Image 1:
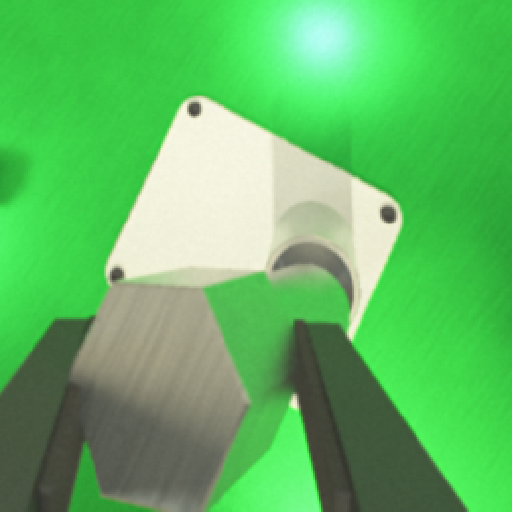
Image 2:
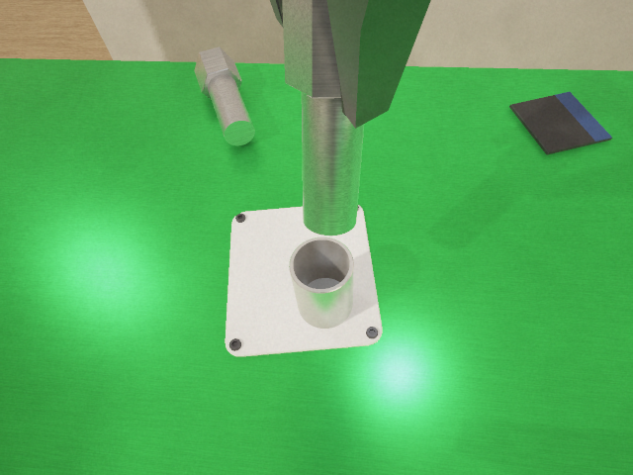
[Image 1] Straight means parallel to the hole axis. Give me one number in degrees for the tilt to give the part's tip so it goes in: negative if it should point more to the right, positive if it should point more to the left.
+16°
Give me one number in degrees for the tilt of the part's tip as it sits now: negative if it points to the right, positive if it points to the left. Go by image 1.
-16°
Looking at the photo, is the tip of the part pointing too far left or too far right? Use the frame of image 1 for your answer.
It's pointing too far right.
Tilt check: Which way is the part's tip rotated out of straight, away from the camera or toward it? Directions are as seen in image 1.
The tip is rotated 12° away from the camera.
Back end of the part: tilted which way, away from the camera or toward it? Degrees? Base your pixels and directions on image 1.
Toward the camera, 12°
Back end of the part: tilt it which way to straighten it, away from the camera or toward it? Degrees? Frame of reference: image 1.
Away from the camera, 12°
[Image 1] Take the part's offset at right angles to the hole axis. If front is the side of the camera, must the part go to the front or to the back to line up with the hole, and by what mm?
To the back, 5.3 mm.
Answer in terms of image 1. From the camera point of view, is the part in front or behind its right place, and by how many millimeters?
In front, 5.3 mm
